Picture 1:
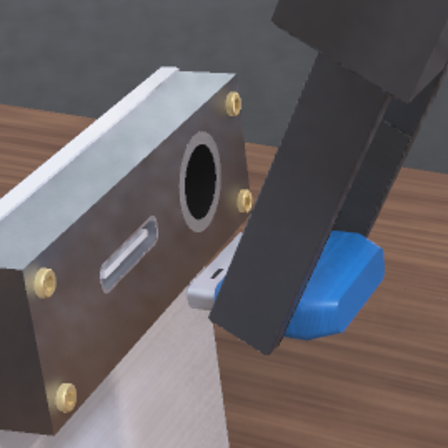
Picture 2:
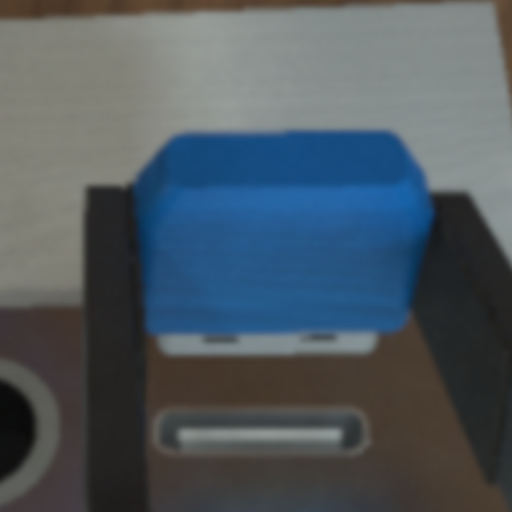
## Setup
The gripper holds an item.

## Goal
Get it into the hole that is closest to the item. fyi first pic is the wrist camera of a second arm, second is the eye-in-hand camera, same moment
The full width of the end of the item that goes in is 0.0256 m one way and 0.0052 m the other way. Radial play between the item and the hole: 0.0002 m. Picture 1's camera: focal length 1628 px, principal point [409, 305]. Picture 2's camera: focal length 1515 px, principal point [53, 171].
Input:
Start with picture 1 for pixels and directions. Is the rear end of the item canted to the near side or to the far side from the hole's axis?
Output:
Near side

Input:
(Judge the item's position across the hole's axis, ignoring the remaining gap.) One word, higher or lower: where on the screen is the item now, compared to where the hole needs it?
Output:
lower

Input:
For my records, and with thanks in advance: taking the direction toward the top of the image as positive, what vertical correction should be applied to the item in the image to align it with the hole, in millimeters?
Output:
+1.8 mm

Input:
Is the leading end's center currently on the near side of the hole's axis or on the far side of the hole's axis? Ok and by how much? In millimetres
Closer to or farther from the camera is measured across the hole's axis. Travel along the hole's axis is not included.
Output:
0.2 mm to the near side

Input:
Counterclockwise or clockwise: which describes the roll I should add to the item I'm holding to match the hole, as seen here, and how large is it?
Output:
Clockwise, 3°.

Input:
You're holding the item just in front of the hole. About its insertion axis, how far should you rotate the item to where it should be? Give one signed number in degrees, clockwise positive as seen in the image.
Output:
+3°
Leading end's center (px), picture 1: [215, 269]
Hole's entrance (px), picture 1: [130, 253]
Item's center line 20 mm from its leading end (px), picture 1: [304, 281]
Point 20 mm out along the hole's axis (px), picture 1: [218, 260]
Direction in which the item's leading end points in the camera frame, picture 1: [-0.93, -0.13, 0.33]
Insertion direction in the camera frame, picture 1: [-0.96, -0.08, 0.28]
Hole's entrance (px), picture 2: [259, 430]
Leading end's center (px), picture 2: [265, 336]
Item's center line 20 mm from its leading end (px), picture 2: [277, 232]
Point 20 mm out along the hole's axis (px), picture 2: [257, 345]
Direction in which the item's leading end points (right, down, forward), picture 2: [0.04, 0.65, 0.76]
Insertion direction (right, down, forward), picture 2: [0.12, 0.63, 0.76]
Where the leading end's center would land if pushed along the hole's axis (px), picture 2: [267, 420]
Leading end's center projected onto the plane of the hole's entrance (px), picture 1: [129, 262]

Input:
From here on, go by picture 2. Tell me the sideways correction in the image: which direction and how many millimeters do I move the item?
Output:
Left, 1.0 mm

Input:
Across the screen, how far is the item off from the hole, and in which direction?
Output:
1.0 mm to the right

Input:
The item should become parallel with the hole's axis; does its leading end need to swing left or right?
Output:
Right

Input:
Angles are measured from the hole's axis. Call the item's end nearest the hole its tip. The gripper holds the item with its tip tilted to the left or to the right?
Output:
The tip is tilted to the left.
